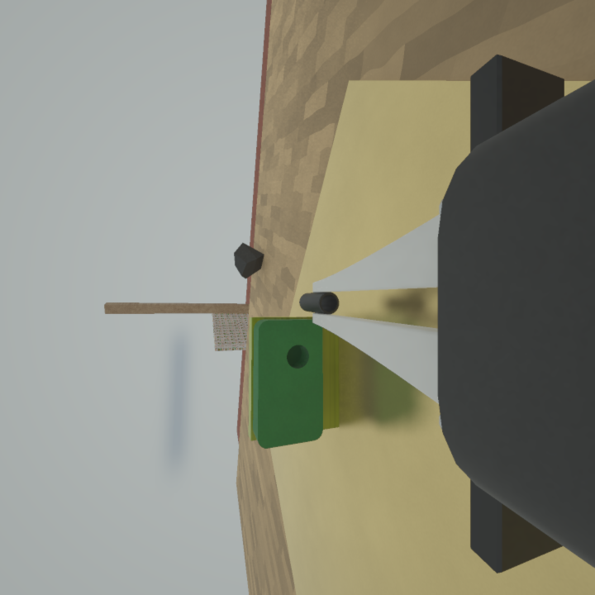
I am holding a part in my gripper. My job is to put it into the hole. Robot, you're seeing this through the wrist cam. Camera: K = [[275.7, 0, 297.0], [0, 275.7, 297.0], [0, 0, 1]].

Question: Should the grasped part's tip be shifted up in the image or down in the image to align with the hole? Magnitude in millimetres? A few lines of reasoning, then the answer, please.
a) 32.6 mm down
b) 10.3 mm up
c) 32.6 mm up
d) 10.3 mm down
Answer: Leading end at [308, 302], hole at [298, 356]
Gap along the axis ≈ 1.7 mm
Pushed straight in, it lands at [307, 302]
Its miss has a component of 55.1 px up in the image
Scale that way ≈ 1.69 px/mm
Offset = 55.1 / 1.69 = 32.6 mm
=> a
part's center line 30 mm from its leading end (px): [329, 303]
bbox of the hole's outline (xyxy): [286, 344, 308, 368]
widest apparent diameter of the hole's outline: 24 px
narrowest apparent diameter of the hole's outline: 22 px
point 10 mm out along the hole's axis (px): [304, 359]
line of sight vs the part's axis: 20°
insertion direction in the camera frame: [-0.33, 0.04, 0.94]
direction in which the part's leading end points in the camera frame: [-0.31, 0.00, 0.95]
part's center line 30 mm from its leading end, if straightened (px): [330, 300]
